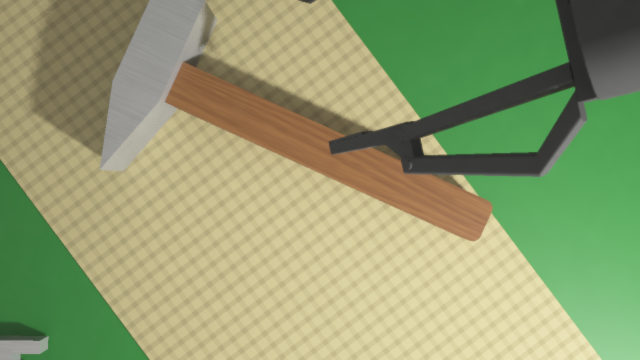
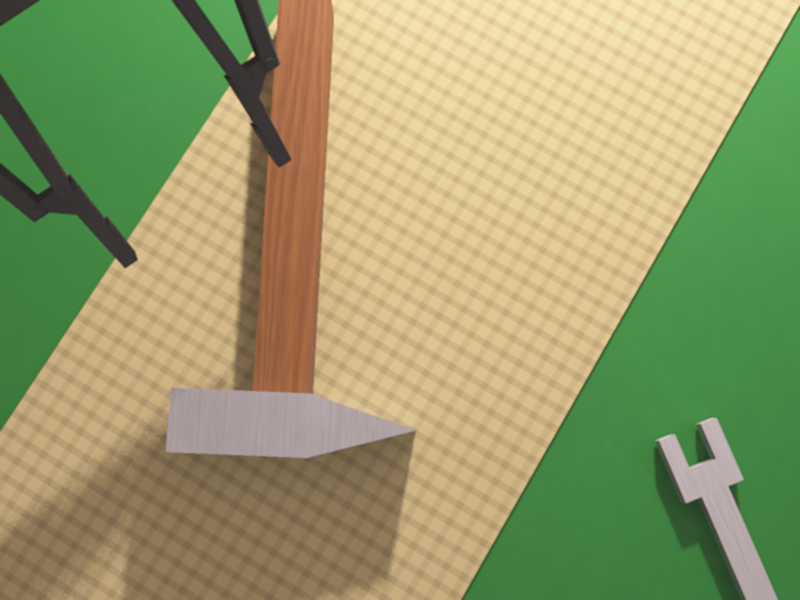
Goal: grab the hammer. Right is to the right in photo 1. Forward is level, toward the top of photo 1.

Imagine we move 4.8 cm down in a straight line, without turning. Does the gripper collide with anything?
Yes.
